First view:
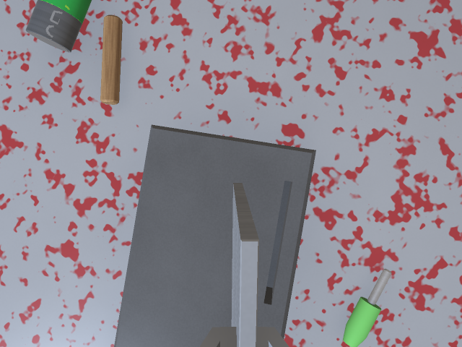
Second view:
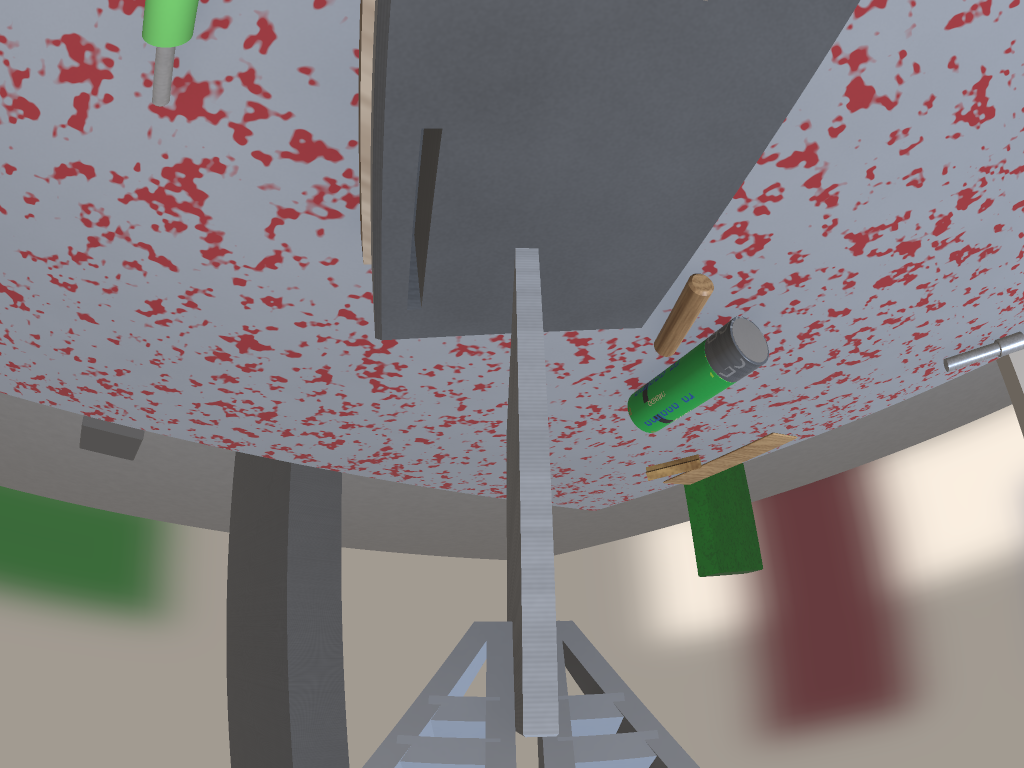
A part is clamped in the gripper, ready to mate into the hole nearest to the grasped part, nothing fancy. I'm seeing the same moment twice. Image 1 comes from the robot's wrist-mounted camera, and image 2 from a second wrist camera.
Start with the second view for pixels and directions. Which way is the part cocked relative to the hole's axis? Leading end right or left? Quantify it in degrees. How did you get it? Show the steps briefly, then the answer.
Leading end at x=518, y=363
50 mm back along its center line: x=524, y=698
If it were straight, that would be at x=579, y=690
The difference has a component of 58.3 px left
At about 7.75 px/mm, that's 58.3 / 7.75 = 7.5 mm
Its rear end leans asin(7.5 / 50) = 9° that way, so its leading end points right
Final answer: 9° right

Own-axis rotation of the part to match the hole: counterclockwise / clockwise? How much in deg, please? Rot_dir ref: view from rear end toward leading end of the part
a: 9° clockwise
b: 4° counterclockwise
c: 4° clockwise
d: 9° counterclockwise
a

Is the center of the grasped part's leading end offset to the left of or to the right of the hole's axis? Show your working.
Leading end at x=518, y=363, hole at x=420, y=235
Gap along the axis ≈ 29.0 mm
Pushed straight in, it lands at x=491, y=225
Its miss has a component of 71.8 px right
Scale that way ≈ 5.45 px/mm
Offset = 71.8 / 5.45 = 13.2 mm
Final answer: Right

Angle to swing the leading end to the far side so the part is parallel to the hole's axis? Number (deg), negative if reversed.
-9
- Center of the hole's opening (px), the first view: x=278, y=242
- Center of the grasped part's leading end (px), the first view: x=236, y=259
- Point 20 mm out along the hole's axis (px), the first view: x=277, y=253
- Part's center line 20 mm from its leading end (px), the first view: x=239, y=288
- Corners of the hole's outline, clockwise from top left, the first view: x=284, y=180, x=292, y=181, x=271, y=304, x=263, y=303
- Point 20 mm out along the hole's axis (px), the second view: x=430, y=327
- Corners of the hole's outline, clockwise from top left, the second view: x=421, y=128, x=442, y=128, x=421, y=309, x=407, y=310
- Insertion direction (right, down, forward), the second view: [-0.16, -0.89, 0.42]
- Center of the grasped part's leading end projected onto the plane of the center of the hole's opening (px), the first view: x=245, y=242
